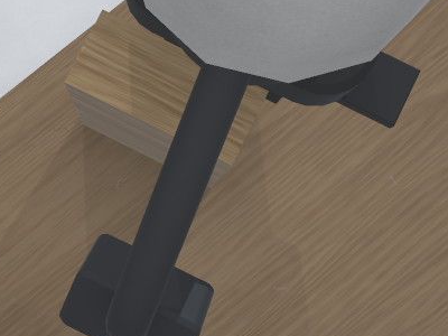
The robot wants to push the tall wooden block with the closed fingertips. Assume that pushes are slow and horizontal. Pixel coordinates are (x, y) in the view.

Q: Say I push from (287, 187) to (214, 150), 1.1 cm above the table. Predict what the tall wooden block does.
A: It slides along with almost no turn.
